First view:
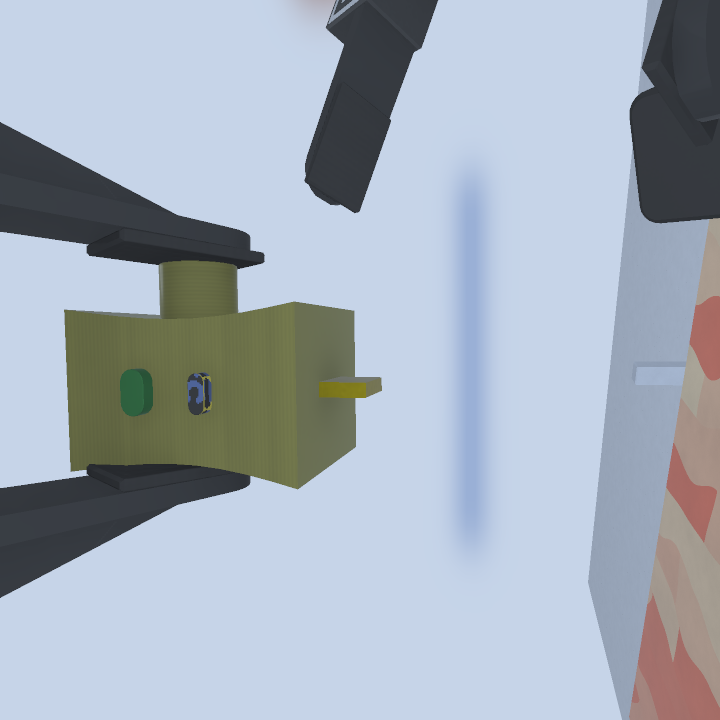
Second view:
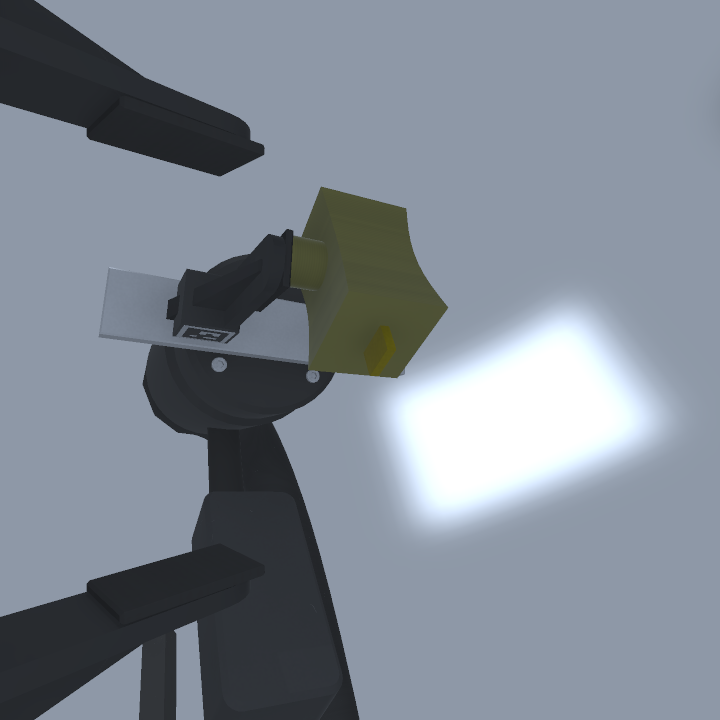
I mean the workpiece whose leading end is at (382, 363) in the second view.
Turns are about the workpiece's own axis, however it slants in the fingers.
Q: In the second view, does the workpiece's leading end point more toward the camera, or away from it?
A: toward
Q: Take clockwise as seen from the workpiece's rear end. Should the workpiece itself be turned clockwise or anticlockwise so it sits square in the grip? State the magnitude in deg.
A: 3 deg anticlockwise
